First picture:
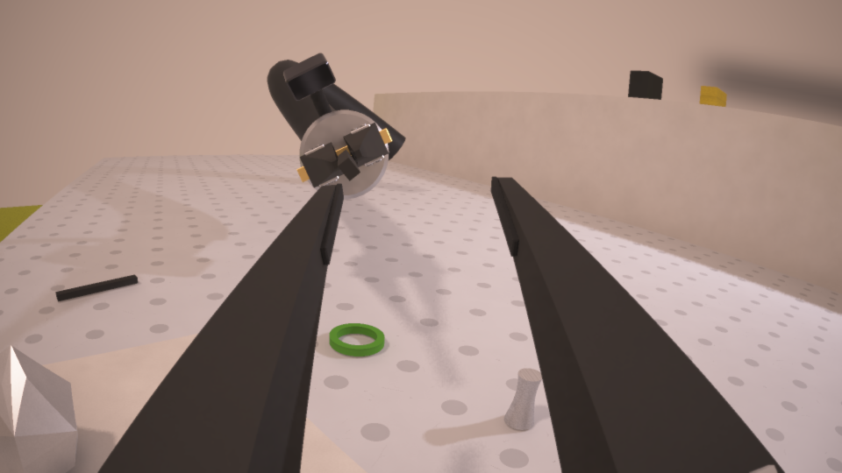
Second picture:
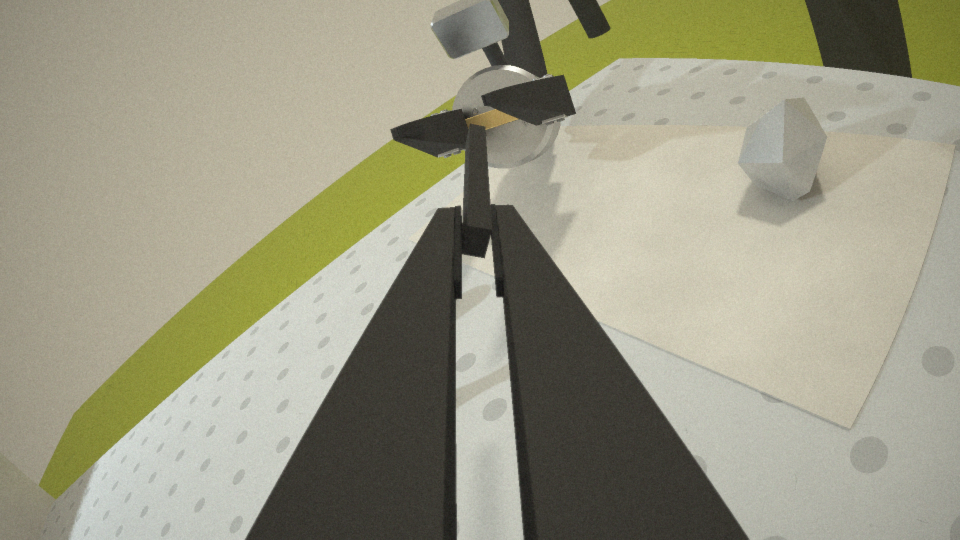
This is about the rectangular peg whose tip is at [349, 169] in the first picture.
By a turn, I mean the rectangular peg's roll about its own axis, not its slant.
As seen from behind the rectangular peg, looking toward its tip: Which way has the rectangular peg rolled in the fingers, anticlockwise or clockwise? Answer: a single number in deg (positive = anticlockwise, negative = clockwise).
-14

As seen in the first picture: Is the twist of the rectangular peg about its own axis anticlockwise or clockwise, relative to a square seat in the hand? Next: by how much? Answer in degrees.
14° anticlockwise

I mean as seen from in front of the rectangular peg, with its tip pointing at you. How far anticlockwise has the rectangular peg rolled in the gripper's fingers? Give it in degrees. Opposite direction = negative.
14

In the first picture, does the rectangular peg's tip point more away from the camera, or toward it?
toward

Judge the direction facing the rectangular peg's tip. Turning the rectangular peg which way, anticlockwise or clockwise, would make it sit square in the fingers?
clockwise
